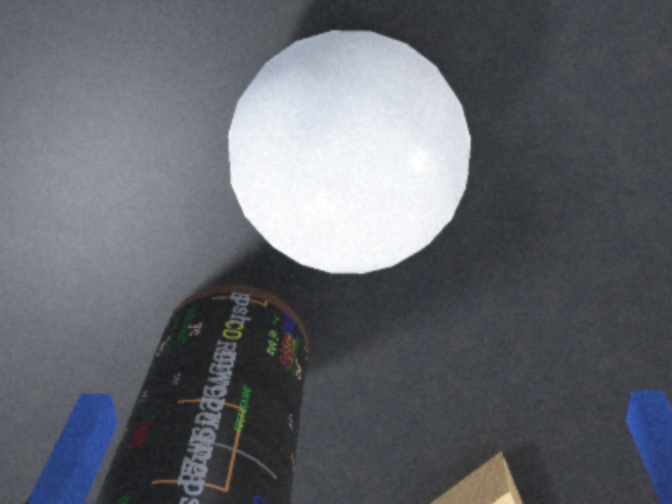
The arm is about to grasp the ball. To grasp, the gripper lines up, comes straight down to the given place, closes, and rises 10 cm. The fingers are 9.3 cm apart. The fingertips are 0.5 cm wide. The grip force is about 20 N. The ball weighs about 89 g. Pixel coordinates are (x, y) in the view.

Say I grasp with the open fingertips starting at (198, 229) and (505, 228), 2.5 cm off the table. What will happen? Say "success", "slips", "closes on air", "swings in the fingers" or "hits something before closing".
slips
